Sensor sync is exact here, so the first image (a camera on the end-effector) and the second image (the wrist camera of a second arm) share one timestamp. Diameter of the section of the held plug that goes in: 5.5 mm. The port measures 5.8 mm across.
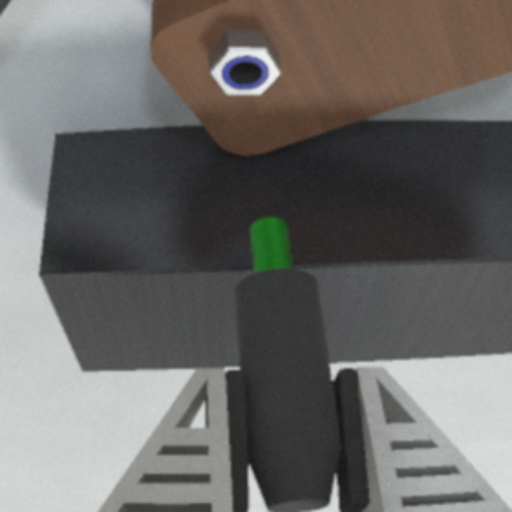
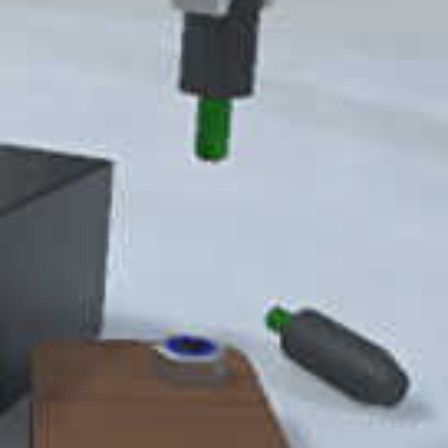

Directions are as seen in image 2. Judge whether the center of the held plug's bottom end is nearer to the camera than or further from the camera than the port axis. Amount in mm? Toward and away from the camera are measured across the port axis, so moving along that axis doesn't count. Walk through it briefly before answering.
Image 2: tip at [210, 159], port at [191, 345]
Image 1: tip at [267, 223], port at [245, 73]
Let g be the gap along the axis, d the offset away from image 2's camera, and s the offset to the right in image 2
s ≈ 0.3 mm
In image 2 it looks 29.8 mm out along the axis: 0.93 g + 0.36 d = 29.8
In image 1 it looks 1.3 mm across the axis (right is positive): -0.98 d - 0.22 s = 1.3
Solving: g = 32.6 mm, d = -1.4 mm
Answer: 1.4 mm nearer
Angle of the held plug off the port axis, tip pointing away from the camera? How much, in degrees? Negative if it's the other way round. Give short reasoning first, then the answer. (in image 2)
If it were straight, the held plug would be seen about 78° from end-on
It's seen about 76° from end-on
Its rear end leans 78 - 76 = 2° nearer to the camera, so its tip points further from the camera
Answer: +2
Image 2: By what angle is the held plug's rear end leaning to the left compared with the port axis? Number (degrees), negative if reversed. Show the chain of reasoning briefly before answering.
Tip at [210, 159]
20 mm back along its center line: [220, 35]
If it were straight, that would be at [223, 34]
The difference has a component of 3.5 px to the left
At about 6.45 px/mm, that's 3.5 / 6.45 = 0.5 mm
Its rear end leans asin(0.5 / 20) = 1° that way, so its tip points to the right
Answer: +1
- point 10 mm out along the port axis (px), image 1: [249, 114]
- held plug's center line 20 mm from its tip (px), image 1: [282, 350]
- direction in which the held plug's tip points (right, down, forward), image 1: [-0.04, -0.87, 0.48]
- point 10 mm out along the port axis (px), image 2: [196, 289]
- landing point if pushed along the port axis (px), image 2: [192, 349]
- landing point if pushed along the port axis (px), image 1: [252, 70]
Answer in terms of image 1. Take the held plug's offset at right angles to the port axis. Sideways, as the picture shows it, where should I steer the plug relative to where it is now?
Further left
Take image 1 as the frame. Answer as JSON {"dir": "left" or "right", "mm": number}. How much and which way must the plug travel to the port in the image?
{"dir": "left", "mm": 1.3}
